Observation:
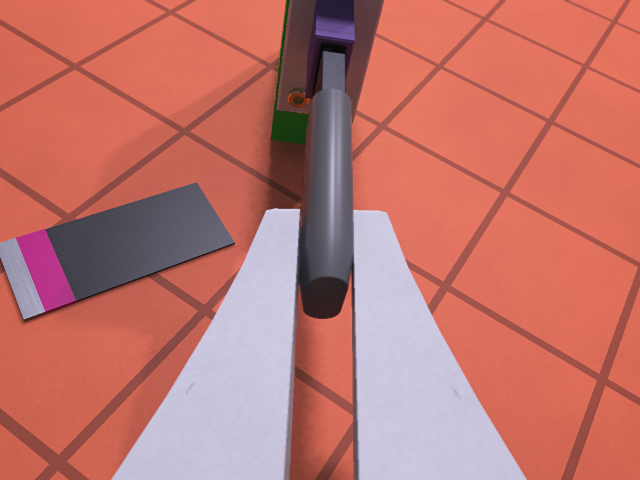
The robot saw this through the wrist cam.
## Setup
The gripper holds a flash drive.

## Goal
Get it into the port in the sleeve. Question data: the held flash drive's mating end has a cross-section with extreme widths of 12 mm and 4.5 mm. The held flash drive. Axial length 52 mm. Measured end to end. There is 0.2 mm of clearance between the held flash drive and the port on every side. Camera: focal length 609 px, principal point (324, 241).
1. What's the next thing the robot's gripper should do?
It's lined up and straight, so slide it straight in.

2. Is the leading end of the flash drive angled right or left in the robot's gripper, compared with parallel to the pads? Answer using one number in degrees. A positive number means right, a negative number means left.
0

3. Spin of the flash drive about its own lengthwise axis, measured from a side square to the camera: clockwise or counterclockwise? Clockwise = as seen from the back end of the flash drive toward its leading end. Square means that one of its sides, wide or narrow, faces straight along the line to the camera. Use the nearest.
clockwise

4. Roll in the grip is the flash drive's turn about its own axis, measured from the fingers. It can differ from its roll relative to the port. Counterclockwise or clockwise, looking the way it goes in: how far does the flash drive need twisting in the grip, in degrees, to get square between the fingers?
counterclockwise, 8 degrees

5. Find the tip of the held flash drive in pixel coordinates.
(328, 77)

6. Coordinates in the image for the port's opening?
(328, 71)

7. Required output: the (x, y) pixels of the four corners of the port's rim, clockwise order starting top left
(321, 43), (346, 46), (335, 98), (312, 94)

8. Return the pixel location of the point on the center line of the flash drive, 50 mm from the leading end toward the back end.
(325, 289)

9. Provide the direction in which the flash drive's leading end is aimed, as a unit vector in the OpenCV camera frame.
[0.02, -0.78, 0.62]

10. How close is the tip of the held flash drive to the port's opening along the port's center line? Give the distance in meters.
0.0020 m

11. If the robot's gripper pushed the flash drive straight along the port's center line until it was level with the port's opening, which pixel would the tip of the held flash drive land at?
(329, 71)

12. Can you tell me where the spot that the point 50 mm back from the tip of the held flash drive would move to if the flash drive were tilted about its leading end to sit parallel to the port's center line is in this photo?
(324, 289)
